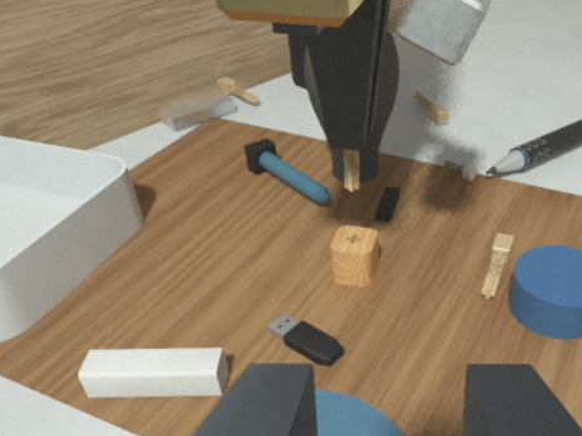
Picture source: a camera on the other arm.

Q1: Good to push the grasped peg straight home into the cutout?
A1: Yes. It's lined up and straight, so slide it straight in.
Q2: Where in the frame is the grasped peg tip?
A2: x=352, y=187
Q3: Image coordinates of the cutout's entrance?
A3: x=354, y=239
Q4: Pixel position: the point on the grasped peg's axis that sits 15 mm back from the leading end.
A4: x=351, y=160
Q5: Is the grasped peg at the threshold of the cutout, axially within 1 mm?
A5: no
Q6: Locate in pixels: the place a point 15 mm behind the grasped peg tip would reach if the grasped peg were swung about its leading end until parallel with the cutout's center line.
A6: x=351, y=160
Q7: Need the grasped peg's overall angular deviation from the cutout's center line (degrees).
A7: 0°
